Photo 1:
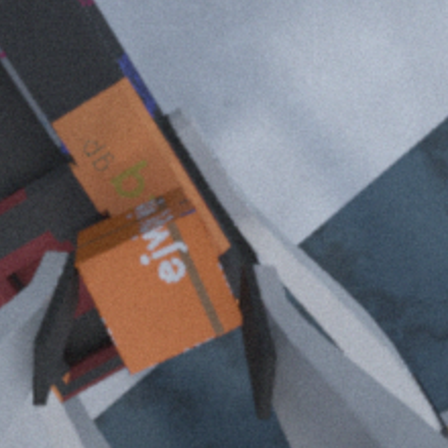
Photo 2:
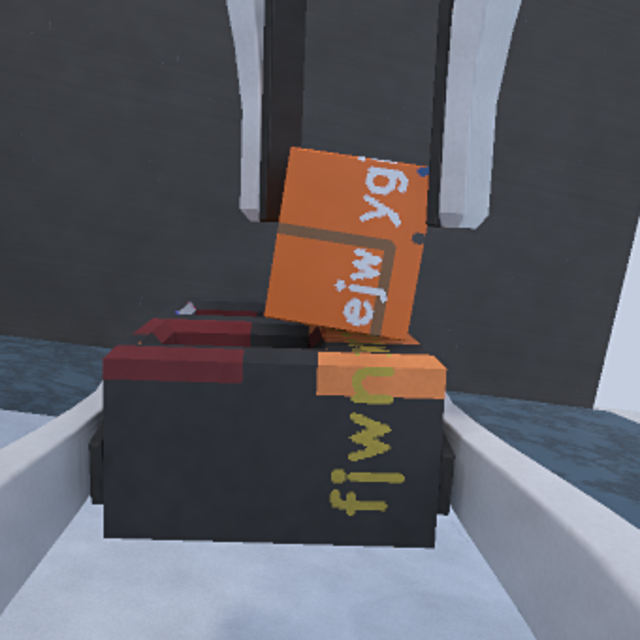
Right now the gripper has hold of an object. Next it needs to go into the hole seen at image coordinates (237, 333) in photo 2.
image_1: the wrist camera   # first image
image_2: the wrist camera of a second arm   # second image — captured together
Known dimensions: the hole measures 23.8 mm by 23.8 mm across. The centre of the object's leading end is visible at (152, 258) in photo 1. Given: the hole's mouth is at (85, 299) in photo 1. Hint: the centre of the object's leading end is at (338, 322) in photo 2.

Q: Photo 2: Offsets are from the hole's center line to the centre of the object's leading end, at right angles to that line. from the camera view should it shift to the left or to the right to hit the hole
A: to the left
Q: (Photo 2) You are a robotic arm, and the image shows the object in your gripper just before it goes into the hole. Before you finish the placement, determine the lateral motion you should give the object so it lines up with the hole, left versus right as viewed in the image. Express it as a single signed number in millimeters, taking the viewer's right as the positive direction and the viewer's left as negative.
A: -16.3 mm
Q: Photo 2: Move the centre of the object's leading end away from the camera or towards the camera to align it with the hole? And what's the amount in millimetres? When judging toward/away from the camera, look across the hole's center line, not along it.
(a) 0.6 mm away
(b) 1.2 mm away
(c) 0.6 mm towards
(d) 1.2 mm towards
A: d
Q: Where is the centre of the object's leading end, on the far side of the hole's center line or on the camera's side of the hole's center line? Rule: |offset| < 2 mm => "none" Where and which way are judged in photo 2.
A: none
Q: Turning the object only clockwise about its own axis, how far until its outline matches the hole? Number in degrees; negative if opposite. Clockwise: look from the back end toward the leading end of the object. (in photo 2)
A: -8
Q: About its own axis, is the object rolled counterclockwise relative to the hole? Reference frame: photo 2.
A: No
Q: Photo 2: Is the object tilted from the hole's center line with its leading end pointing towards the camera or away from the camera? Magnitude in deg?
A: Towards, 1°
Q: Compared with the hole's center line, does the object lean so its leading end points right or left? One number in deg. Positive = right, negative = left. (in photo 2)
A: -7
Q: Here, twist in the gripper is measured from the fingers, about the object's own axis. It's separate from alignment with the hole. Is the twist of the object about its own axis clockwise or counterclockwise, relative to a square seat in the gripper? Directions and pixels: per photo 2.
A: Counterclockwise
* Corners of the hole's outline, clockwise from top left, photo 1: (3, 280), (103, 220), (167, 317), (69, 373)
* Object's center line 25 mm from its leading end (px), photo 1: (162, 293)
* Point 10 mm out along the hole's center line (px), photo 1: (80, 317)
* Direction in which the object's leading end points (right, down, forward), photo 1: [-0.10, -0.22, 0.97]
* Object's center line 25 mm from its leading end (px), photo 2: (364, 168)
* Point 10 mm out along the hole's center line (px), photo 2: (239, 271)
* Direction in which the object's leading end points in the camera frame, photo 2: [-0.16, 0.98, 0.13]
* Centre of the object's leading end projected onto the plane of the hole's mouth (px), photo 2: (337, 335)
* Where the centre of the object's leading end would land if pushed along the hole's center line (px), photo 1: (152, 255)
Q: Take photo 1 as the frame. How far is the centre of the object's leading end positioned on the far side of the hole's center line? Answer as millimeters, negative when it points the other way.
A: -11.9
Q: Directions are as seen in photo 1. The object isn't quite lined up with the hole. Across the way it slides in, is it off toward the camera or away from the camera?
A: toward
